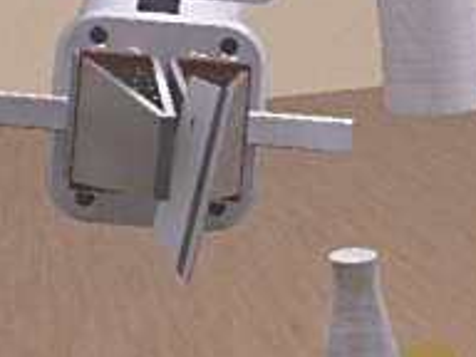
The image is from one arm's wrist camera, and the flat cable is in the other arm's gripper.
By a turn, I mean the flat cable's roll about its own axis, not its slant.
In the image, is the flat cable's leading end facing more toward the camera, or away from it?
toward
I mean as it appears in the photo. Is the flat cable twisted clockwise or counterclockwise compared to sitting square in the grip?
clockwise
